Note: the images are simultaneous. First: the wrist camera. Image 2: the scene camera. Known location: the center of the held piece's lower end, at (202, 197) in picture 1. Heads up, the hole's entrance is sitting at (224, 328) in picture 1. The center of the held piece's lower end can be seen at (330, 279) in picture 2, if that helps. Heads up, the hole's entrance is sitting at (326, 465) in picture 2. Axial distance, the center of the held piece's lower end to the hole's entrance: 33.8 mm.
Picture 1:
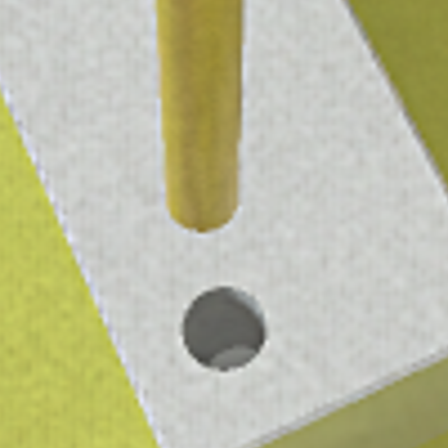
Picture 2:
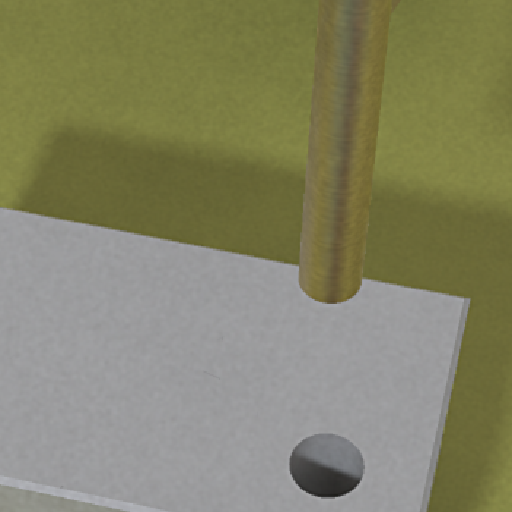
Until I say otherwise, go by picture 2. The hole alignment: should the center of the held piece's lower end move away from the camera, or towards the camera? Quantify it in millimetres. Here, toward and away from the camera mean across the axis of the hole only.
2 mm towards

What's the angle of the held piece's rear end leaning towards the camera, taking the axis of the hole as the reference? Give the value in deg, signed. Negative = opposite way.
-5

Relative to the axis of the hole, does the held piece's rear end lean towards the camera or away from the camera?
away

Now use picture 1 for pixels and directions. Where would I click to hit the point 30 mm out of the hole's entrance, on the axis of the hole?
(199, 238)

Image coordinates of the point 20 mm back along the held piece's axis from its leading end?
(201, 104)

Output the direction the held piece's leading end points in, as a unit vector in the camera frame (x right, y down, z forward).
[0.00, 0.50, 0.87]

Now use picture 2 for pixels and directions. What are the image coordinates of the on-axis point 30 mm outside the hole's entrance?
(344, 316)

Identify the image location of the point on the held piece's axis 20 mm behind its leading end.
(342, 142)

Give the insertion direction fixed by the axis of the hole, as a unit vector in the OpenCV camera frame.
[0.01, 0.52, 0.85]

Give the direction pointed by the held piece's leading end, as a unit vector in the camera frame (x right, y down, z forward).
[0.01, 0.60, 0.80]

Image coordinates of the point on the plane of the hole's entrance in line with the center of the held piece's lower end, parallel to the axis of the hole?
(311, 450)

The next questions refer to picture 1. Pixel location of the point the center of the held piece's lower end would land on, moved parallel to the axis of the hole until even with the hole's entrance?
(229, 303)
